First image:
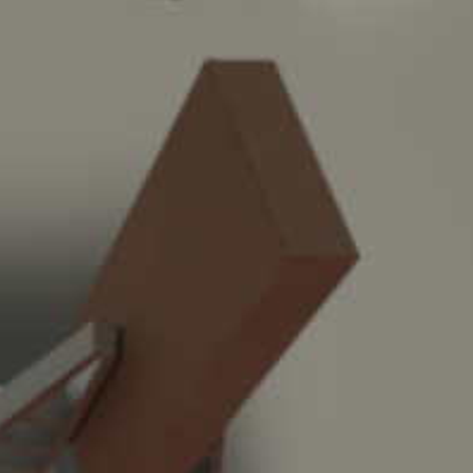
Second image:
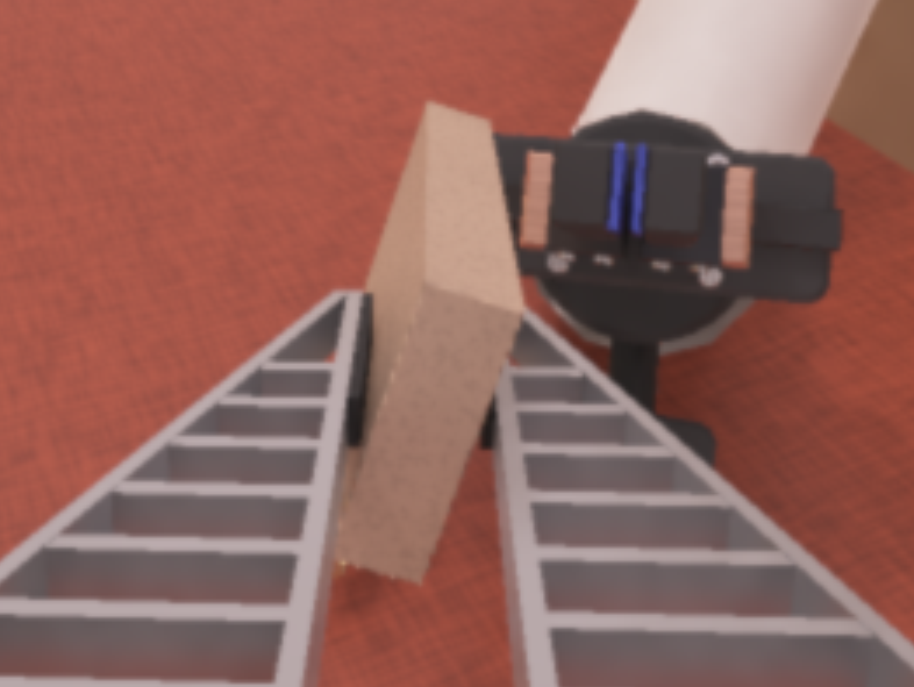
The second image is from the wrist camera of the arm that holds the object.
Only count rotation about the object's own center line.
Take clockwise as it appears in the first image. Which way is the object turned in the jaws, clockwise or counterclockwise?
Counterclockwise
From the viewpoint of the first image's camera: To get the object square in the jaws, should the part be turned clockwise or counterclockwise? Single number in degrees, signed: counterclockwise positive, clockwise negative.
-17
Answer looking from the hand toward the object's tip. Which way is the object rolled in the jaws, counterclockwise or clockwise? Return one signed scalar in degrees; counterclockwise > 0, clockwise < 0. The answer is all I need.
-17
